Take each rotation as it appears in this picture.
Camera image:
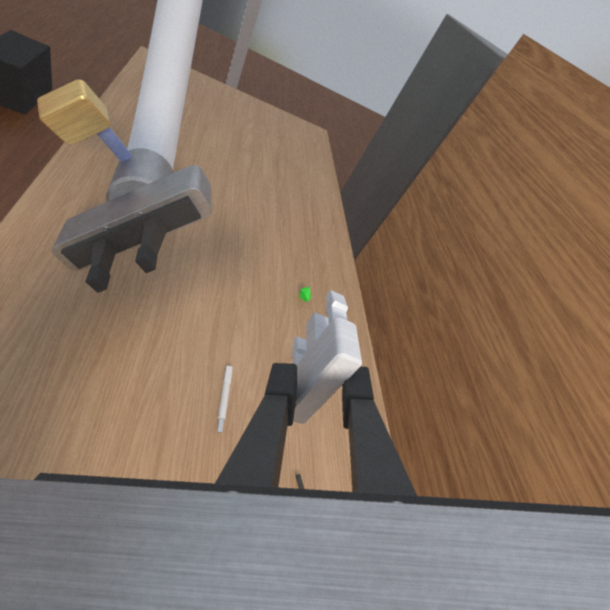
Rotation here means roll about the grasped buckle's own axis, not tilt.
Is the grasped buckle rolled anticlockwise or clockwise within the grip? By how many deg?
clockwise, 29.2 deg
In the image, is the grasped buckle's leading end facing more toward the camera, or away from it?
away
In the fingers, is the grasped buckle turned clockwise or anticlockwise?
clockwise
